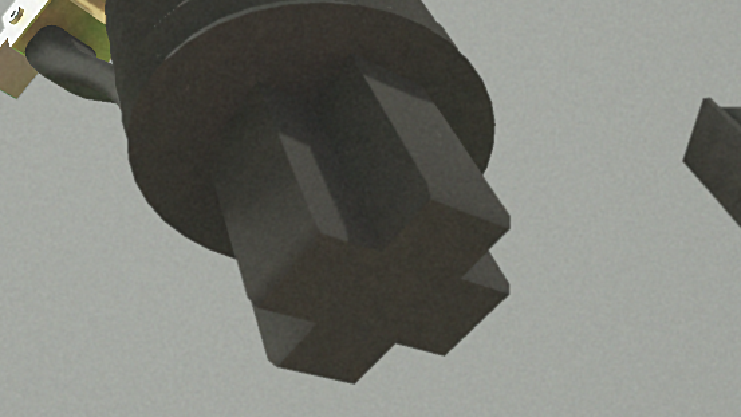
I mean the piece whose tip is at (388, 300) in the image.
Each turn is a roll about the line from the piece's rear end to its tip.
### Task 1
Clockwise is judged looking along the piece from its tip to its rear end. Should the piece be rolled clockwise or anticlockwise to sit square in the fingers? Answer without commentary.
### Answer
clockwise

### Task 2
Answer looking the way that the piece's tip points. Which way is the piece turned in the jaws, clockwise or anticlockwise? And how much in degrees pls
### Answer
13 deg clockwise
